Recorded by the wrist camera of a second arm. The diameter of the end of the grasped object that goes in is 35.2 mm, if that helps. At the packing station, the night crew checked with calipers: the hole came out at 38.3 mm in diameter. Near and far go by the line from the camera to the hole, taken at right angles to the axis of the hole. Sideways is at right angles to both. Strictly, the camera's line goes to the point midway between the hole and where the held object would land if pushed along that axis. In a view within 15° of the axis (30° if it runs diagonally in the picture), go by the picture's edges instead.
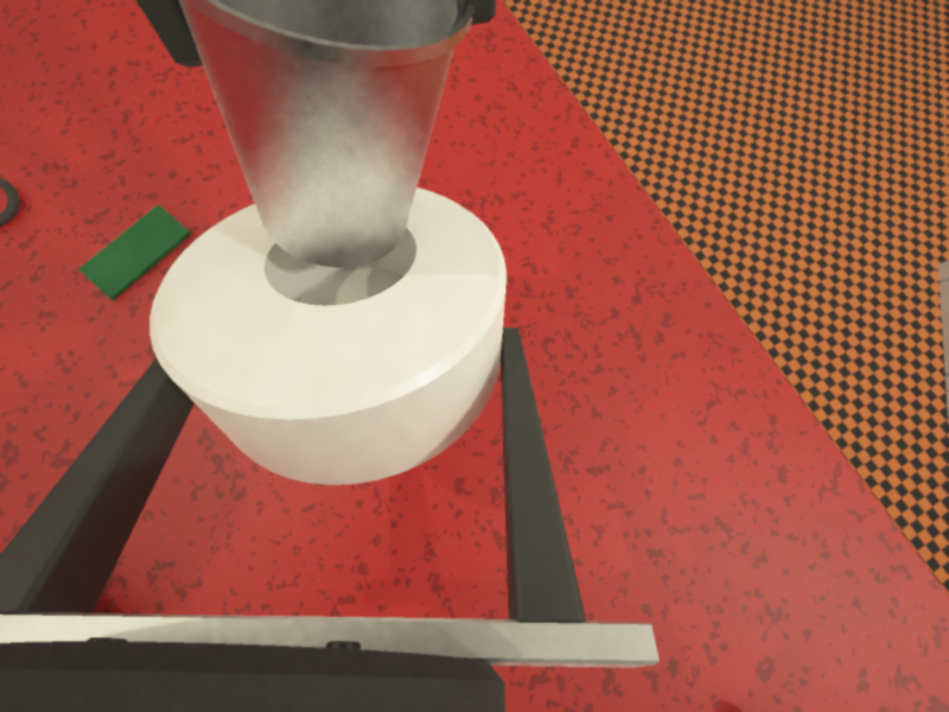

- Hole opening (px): (342, 253)
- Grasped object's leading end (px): (336, 211)
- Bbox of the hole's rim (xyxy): [264, 211, 416, 305]
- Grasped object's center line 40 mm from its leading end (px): (329, 37)
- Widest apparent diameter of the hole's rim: 154 px
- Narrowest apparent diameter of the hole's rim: 91 px
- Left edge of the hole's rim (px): (264, 270)
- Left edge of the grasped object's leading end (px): (260, 216)
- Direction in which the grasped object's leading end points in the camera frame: [-0.26, 0.44, 0.86]
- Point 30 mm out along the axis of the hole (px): (305, 131)
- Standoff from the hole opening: 7.9 mm
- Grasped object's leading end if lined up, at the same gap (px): (334, 226)
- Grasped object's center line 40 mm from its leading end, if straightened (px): (278, 9)
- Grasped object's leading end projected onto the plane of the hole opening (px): (344, 237)
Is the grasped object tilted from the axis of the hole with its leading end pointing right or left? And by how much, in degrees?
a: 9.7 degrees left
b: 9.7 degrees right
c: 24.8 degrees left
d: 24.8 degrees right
a
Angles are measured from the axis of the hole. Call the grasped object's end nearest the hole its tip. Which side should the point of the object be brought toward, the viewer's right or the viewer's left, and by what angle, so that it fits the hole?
The viewer's right, 9.7°
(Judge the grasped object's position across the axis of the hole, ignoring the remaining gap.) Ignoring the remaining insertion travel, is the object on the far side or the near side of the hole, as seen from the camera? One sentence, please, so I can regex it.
It is on the far side.
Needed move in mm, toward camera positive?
6.6 mm
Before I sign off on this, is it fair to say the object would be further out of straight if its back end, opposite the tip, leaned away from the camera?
No
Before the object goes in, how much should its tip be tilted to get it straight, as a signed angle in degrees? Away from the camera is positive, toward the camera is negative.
-16.4°
